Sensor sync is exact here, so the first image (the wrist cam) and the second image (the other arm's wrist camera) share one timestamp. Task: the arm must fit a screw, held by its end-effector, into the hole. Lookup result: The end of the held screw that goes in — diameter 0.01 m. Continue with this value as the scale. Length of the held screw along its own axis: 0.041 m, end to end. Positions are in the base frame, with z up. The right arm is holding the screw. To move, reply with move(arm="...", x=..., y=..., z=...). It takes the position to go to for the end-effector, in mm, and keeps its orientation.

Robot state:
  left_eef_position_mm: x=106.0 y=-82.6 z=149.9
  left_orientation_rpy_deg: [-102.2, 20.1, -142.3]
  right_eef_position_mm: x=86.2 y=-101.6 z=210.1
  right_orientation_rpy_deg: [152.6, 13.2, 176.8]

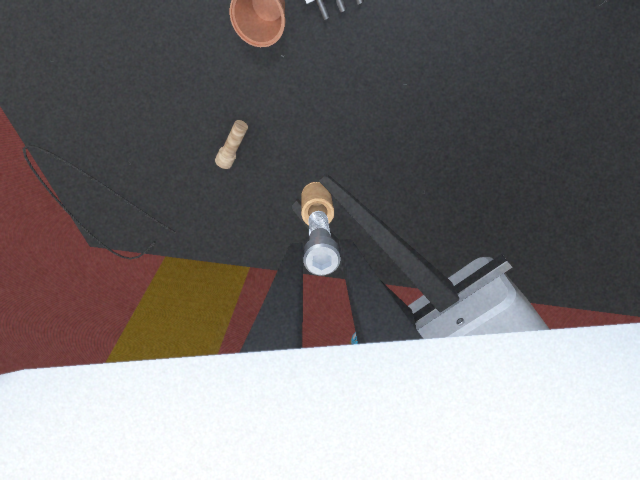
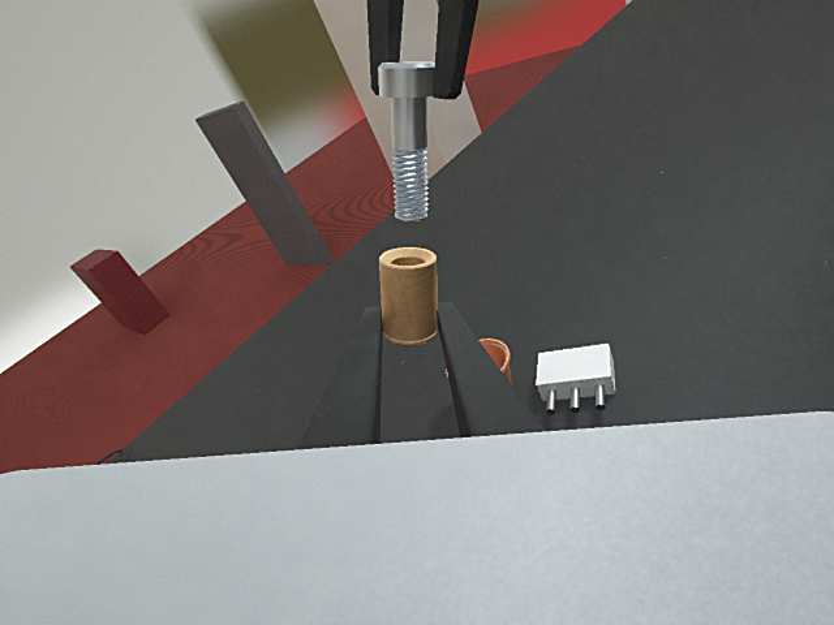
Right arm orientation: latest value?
[152.6, 13.2, 176.8]

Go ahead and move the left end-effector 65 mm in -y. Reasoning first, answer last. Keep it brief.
Now at x=106.0 y=-82.6 z=149.9
Move by x=0.0 y=-65.0 z=0.0
x: 106.0 + 0.0 = 106.0
y: -82.6 - 65.0 = -147.6
z: 149.9 + 0.0 = 149.9
=> move(arm="left", x=106.0, y=-147.6, z=149.9)
